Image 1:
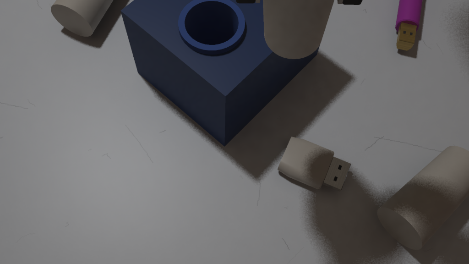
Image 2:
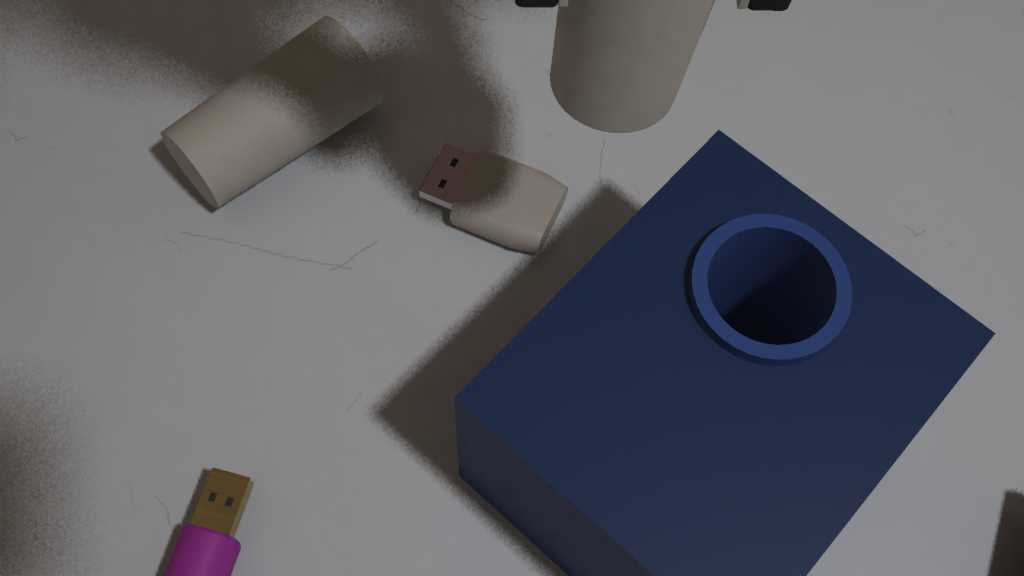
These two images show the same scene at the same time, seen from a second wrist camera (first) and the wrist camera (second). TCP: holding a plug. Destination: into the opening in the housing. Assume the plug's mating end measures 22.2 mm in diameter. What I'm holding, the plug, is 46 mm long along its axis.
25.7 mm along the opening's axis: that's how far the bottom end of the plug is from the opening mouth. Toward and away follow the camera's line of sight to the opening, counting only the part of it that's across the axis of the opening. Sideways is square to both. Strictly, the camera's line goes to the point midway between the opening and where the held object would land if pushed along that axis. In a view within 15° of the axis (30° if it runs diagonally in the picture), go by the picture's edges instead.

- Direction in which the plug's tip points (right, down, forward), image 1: [0.04, 0.35, 0.93]
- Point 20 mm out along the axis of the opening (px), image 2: (802, 231)
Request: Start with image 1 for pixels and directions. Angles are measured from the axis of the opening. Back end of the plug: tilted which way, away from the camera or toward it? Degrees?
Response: Toward the camera, 4°
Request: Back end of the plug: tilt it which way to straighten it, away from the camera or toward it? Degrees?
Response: Away from the camera, 4°
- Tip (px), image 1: (293, 33)
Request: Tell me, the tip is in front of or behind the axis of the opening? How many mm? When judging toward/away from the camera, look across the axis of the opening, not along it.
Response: 21.1 mm in front
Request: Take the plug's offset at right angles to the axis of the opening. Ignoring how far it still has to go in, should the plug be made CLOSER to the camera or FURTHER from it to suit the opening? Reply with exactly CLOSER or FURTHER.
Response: FURTHER
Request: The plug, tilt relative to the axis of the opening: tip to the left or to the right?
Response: Right
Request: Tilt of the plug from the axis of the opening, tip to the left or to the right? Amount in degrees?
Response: 3 deg right
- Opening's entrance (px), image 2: (772, 284)
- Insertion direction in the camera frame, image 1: [-0.03, 0.42, 0.91]
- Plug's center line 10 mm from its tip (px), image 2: (624, 39)
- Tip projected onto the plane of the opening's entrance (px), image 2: (597, 164)
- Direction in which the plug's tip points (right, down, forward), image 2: [-0.09, 0.48, 0.87]
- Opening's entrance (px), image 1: (211, 22)
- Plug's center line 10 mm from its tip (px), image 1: (295, 17)
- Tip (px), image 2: (613, 81)
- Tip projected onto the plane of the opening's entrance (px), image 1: (284, 72)
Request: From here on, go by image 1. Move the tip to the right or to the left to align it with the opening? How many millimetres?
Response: 31.3 mm left
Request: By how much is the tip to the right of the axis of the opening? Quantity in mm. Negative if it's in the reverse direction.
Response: 31.3
